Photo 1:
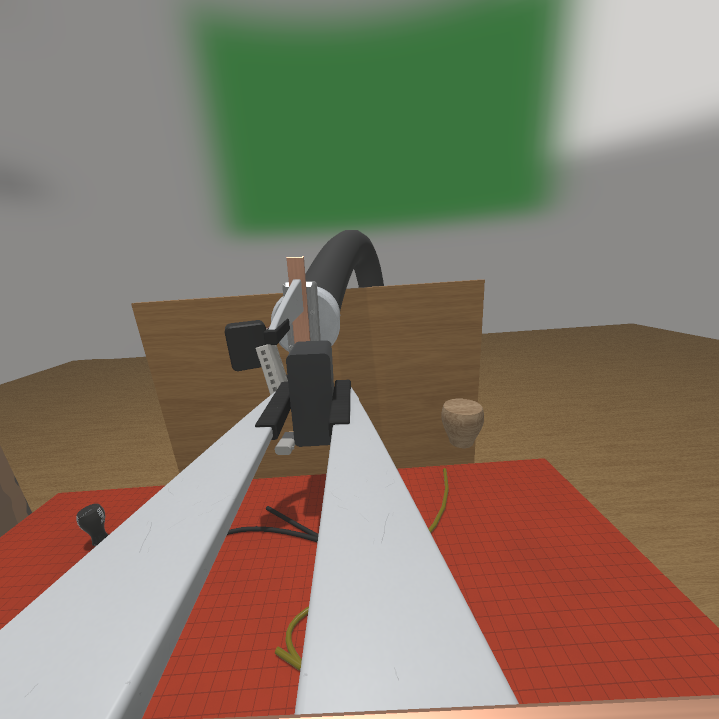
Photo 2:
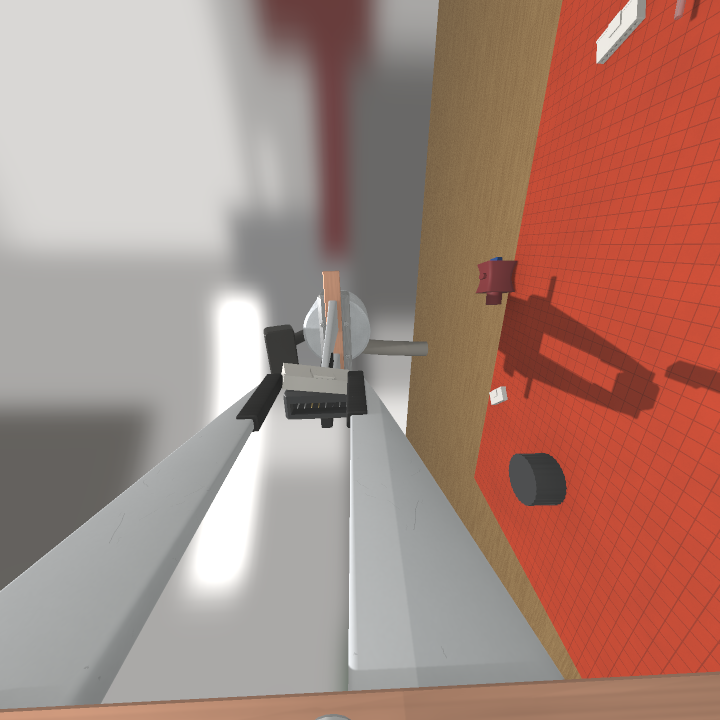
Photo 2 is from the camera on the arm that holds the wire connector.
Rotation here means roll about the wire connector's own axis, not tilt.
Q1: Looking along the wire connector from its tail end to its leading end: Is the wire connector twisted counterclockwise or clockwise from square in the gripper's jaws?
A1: clockwise
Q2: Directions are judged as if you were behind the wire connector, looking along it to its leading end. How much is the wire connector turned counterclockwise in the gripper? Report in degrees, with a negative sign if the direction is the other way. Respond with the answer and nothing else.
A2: -15
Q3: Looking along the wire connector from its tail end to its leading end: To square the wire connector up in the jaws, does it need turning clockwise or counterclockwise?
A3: counterclockwise
